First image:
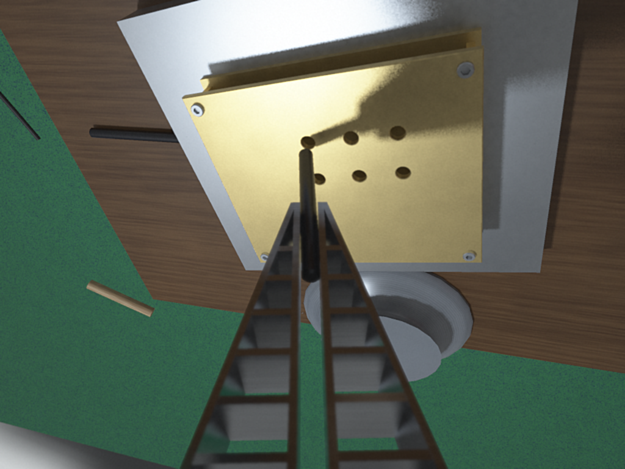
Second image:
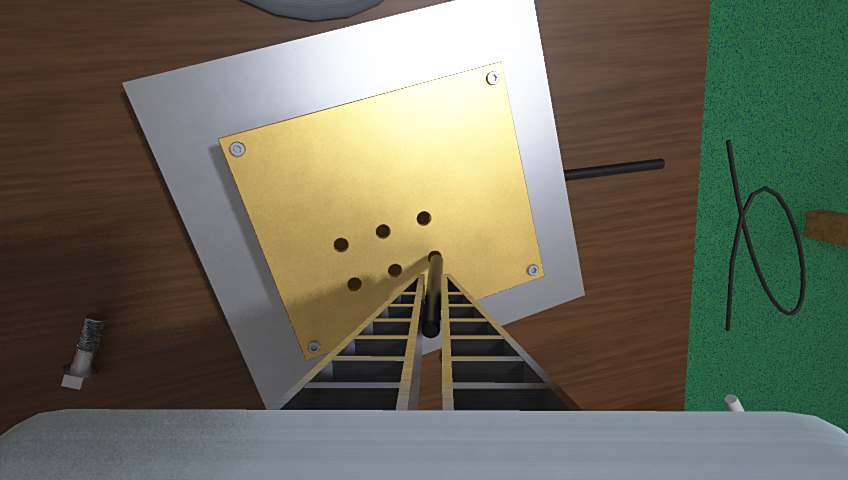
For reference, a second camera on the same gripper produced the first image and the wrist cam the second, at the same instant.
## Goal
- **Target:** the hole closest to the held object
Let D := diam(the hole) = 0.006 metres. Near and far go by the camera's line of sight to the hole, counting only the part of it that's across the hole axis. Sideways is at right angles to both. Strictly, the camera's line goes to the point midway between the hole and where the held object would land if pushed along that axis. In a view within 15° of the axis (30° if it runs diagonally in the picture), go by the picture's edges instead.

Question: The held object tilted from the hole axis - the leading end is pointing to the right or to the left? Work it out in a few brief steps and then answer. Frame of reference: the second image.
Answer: Leading end at (436, 260)
50 mm back along its center line: (432, 309)
If it were straight, that would be at (475, 304)
The difference has a component of 41.7 px to the left
At about 3.03 px/mm, that's 41.7 / 3.03 = 13.8 mm
Its tail end leans asin(13.8 / 50) = 16° that way, so its leading end points to the right
=> right

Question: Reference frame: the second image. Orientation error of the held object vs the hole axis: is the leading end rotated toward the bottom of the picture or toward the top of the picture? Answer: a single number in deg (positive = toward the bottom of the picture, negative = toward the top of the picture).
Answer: -1

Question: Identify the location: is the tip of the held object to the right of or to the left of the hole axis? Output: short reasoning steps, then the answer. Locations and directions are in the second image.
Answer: Leading end at (436, 260), hole at (434, 257)
Gap along the axis ≈ 6.7 mm
Pushed straight in, it lands at (432, 256)
Its miss has a component of 1.8 px to the left
Scale that way ≈ 2.25 px/mm
Offset = 1.8 / 2.25 = 0.8 mm
=> left
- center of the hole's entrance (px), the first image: (307, 142)
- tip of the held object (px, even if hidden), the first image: (305, 153)
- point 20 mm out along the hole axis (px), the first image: (294, 171)
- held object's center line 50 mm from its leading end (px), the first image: (309, 241)
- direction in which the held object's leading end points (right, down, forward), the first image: [-0.04, -0.68, 0.73]
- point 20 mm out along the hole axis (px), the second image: (447, 271)
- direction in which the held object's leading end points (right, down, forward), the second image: [0.04, -0.28, 0.96]
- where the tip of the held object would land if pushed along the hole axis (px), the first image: (309, 144)

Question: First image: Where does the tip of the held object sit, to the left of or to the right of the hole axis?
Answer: right

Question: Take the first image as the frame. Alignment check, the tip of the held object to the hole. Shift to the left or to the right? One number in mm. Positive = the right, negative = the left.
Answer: -1.0
